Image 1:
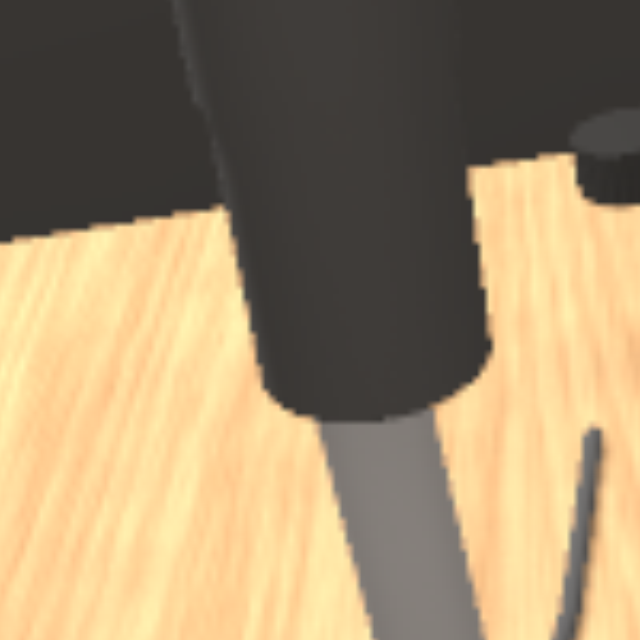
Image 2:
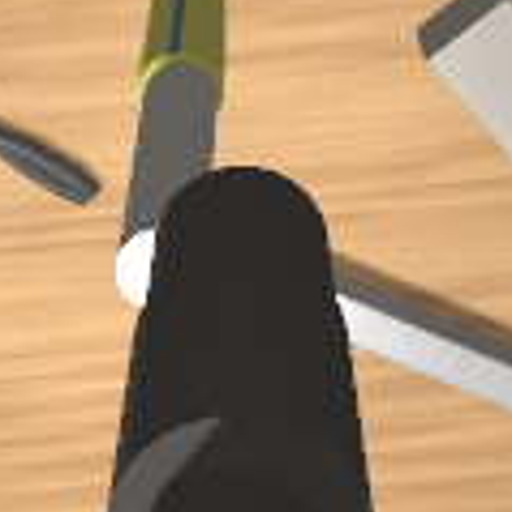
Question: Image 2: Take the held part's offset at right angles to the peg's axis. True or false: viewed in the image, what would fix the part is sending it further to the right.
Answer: False
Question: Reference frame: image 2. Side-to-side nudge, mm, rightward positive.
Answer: -8.0 mm
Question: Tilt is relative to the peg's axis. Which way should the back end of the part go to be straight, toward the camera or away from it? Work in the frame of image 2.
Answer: Away from the camera, by 3°.
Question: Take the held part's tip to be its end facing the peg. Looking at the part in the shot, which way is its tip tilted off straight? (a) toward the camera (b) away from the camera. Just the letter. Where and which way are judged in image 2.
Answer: b
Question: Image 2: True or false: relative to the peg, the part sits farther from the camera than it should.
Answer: False
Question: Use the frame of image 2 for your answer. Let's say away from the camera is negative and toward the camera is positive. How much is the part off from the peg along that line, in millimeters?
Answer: +4.2 mm
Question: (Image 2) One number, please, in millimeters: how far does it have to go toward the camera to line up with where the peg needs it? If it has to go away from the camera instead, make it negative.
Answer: -4.2 mm
